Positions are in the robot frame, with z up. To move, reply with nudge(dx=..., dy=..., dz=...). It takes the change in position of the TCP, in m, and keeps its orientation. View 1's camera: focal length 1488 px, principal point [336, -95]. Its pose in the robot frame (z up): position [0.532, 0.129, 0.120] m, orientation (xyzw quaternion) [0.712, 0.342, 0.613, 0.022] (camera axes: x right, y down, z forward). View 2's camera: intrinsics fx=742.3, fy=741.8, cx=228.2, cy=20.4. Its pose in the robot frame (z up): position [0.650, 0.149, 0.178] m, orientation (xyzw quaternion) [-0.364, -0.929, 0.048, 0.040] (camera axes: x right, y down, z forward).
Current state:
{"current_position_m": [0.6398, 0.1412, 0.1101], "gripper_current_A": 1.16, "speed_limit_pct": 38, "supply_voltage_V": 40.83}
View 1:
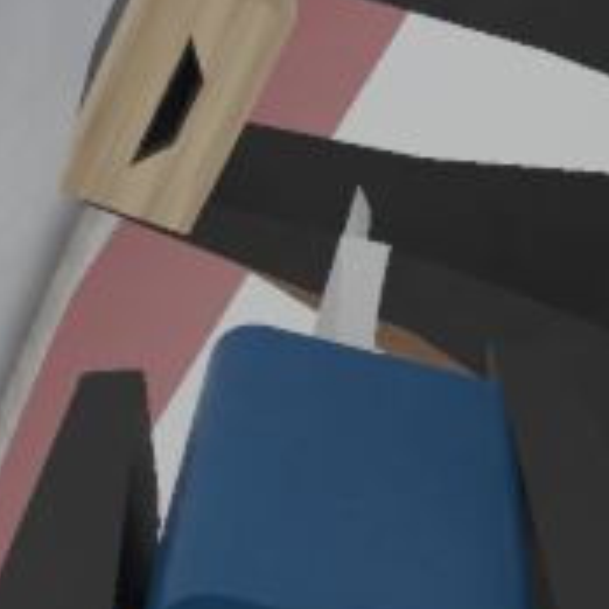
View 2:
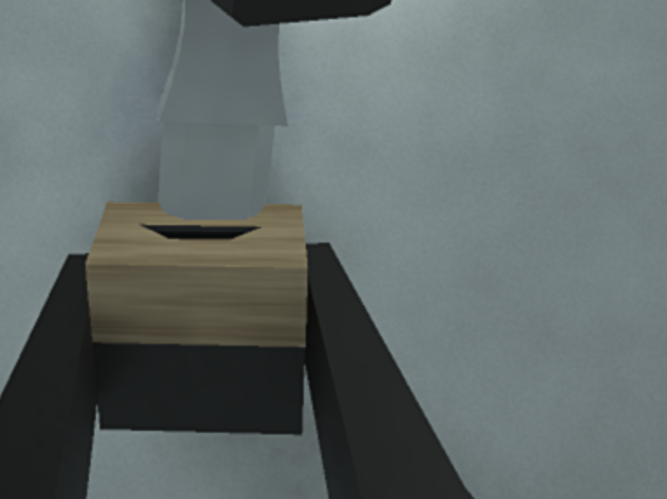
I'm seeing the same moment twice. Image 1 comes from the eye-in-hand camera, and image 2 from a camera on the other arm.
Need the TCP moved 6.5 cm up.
nudge(dx=0.0000, dy=0.0000, dz=0.0650)
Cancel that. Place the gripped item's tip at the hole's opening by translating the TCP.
nudge(dx=0.0041, dy=0.0027, dz=-0.0205)
